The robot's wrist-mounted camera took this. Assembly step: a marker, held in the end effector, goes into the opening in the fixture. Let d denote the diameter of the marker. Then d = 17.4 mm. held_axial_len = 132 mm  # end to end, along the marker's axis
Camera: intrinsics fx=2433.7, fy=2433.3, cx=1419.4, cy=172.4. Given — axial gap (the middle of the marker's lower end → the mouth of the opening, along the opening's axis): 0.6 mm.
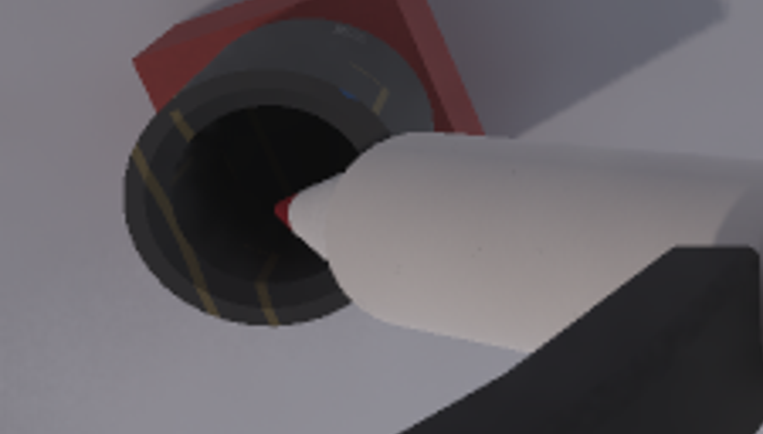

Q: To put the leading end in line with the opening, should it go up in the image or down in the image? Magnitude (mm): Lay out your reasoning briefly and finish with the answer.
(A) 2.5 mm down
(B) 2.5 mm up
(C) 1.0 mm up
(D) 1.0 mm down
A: Leading end at (283, 209), opening at (269, 198)
Gap along the axis ≈ 0.6 mm
Pushed straight in, it lands at (284, 208)
Its miss has a component of 10.4 px down in the image
Scale that way ≈ 10.11 px/mm
Offset = 10.4 / 10.11 = 1.0 mm
So: C
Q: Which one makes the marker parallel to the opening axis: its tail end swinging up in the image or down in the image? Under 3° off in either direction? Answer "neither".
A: down
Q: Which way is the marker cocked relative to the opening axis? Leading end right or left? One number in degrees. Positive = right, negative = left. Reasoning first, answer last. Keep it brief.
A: Leading end at (283, 209)
50 mm back along its center line: (525, 244)
If it were straight, that would be at (211, 333)
The difference has a component of 312.5 px right
At about 13.47 px/mm, that's 312.5 / 13.47 = 23.2 mm
Its tail end leans asin(23.2 / 50) = 28° that way, so its leading end points left
So: -28
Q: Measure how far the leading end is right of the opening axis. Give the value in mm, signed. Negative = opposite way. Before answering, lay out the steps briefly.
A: Leading end at (283, 209), opening at (269, 198)
Gap along the axis ≈ 0.6 mm
Pushed straight in, it lands at (284, 208)
Its miss has a component of 13.8 px right
Scale that way ≈ 11.28 px/mm
Offset = 13.8 / 11.28 = 1.2 mm
So: 1.2
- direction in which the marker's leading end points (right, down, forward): [-0.72, -0.05, 0.69]
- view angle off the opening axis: 13°
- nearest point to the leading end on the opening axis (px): (269, 200)
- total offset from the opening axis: 1.6 mm
